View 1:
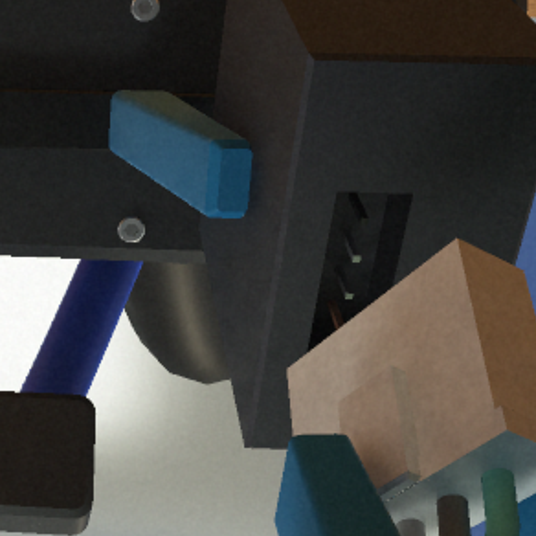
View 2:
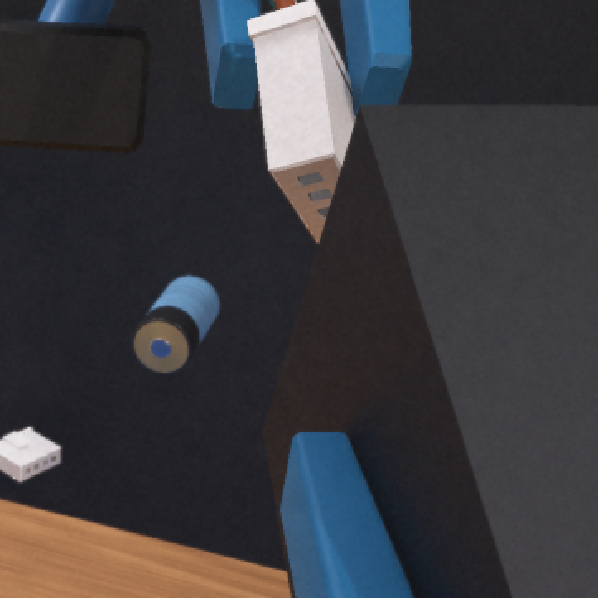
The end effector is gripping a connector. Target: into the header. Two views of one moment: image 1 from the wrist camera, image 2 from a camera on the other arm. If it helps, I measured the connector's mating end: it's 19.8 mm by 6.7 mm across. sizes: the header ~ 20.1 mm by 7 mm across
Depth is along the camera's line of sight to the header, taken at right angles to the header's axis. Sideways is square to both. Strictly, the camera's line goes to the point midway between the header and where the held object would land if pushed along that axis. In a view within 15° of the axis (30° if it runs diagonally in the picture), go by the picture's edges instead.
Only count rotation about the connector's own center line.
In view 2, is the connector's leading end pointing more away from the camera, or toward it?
Toward
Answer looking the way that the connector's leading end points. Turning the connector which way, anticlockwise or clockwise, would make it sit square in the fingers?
Anticlockwise
